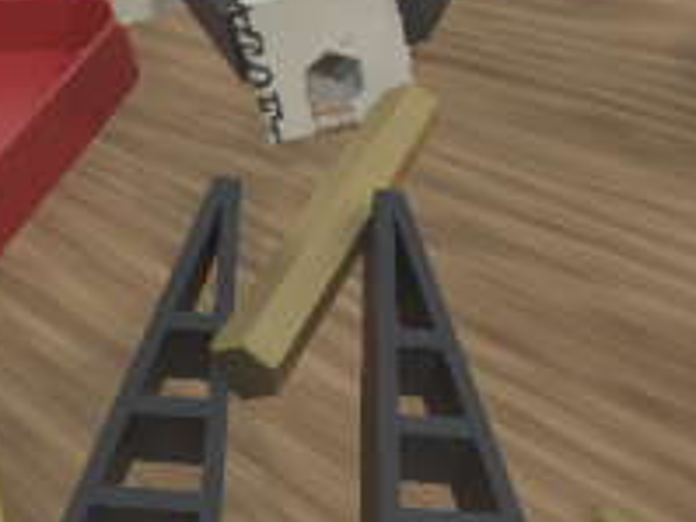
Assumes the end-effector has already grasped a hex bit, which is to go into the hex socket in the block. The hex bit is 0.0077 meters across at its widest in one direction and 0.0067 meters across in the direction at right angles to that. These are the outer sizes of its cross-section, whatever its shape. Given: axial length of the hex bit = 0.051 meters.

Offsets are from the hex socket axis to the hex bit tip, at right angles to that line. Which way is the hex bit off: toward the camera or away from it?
Away from the camera, 2.2 mm.
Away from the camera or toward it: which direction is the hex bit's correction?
Toward the camera.
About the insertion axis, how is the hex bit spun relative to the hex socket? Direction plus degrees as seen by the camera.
CW 17°
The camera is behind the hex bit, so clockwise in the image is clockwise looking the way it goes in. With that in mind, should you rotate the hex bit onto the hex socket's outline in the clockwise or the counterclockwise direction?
Rotate it in the counterclockwise direction.
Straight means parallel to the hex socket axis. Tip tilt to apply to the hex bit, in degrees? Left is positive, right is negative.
+22°
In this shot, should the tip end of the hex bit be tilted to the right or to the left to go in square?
It should be tilted to the left.
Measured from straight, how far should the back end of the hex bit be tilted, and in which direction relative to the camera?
4°, toward the camera
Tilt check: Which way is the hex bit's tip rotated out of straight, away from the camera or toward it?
The tip is rotated 4° toward the camera.
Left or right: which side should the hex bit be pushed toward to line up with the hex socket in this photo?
left
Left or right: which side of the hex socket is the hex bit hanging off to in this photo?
right
